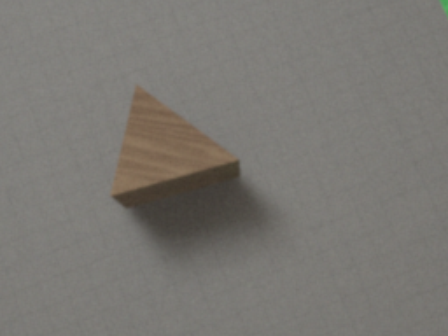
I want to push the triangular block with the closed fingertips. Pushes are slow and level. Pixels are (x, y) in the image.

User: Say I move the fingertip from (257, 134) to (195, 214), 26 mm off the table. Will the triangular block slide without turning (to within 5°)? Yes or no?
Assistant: No
